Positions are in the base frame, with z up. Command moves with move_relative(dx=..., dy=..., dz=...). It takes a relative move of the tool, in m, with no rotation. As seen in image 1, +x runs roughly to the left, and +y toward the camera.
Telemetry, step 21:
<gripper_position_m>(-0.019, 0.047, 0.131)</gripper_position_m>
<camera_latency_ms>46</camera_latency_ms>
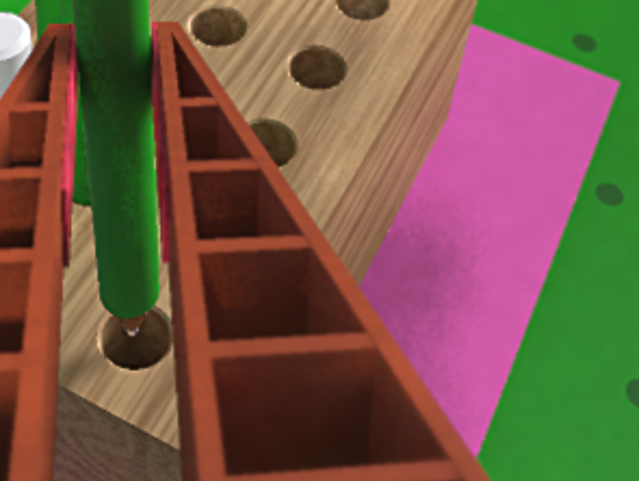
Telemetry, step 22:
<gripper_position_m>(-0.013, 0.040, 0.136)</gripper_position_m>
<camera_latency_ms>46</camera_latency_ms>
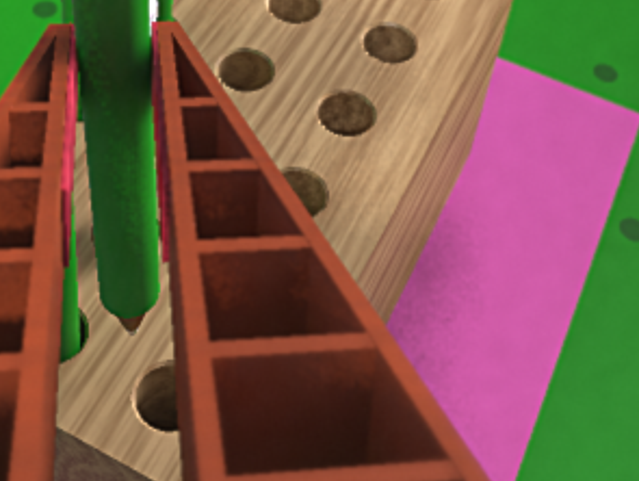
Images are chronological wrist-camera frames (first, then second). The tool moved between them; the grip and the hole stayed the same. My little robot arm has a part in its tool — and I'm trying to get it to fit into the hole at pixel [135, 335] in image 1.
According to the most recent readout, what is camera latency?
46 ms
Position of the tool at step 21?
(-0.019, 0.047, 0.131)
